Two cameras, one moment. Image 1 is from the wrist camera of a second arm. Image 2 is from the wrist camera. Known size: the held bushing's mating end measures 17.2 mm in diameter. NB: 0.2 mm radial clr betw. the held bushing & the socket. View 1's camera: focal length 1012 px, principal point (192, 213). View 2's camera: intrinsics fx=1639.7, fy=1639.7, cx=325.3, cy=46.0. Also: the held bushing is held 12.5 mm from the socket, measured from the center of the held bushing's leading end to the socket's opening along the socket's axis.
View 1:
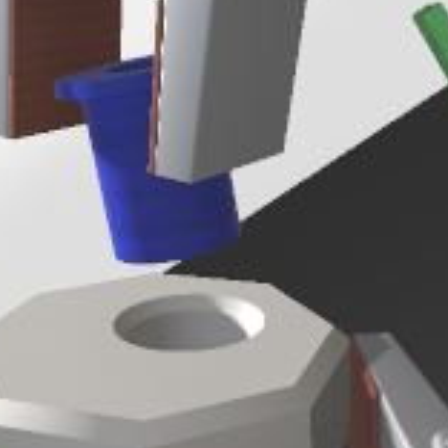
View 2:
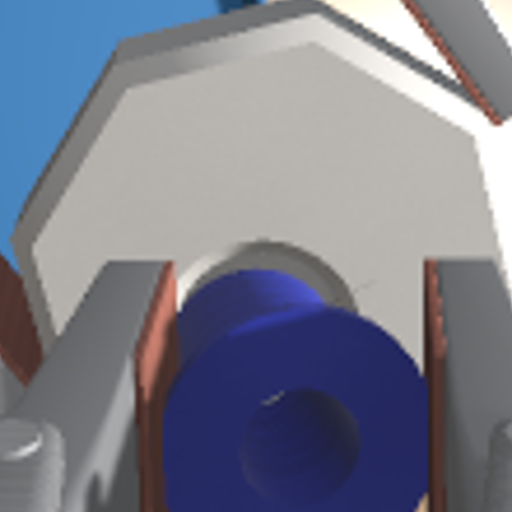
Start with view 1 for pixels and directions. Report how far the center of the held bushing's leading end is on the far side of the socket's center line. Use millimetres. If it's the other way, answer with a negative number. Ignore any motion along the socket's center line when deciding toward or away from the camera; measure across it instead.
-3.1
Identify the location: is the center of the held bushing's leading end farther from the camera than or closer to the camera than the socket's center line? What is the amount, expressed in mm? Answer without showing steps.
closer, 3.1 mm
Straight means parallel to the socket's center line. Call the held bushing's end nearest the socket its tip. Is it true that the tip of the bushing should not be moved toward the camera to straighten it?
Yes
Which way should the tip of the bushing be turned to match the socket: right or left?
Left
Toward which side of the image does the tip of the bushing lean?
Right
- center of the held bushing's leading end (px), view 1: (177, 242)
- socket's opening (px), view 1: (188, 320)
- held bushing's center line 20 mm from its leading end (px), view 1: (148, 94)
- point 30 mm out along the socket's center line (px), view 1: (179, 107)
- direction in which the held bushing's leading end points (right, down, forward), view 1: [0.19, 0.95, 0.24]
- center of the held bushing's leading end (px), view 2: (252, 356)
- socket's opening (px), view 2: (259, 339)
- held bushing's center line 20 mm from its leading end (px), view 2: (291, 431)
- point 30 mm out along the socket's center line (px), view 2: (271, 467)
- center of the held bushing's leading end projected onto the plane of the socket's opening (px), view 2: (248, 311)
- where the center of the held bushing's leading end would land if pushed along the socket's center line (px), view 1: (181, 329)
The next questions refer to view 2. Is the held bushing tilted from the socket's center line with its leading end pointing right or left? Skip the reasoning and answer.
left
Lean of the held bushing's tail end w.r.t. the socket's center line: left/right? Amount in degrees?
right, 8.1°
